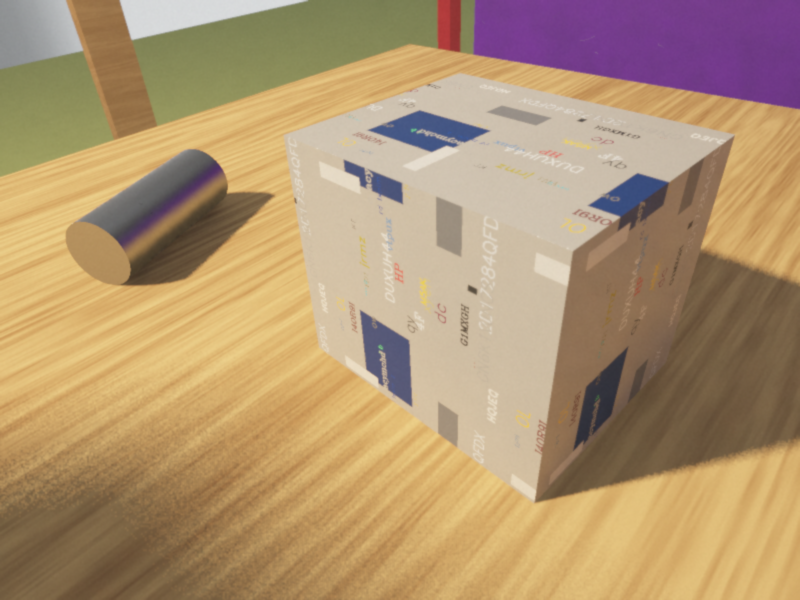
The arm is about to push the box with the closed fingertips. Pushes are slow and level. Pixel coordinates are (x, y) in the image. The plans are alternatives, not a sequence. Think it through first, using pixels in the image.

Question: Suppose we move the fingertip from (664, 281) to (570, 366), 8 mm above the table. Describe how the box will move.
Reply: Center of mass: (492, 259)
Looking along the push, its line passes 32 mm left of the center of mass.
Pushing on the left turns it clockwise.
Answer: It slides, and turns clockwise by about 35° (seen from above).

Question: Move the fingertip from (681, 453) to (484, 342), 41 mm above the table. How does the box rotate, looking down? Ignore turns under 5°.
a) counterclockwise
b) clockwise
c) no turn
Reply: Center of mass: (492, 259)
Looking along the push, its line passes 33 mm left of the center of mass.
Pushing on the left turns it clockwise.
Answer: b

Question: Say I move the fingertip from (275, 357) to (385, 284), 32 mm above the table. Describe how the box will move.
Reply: Center of mass: (492, 259)
Looking along the push, its line passes 34 mm left of the center of mass.
Pushing on the left turns it clockwise.
Answer: It slides, and turns clockwise by about 20° (seen from above).
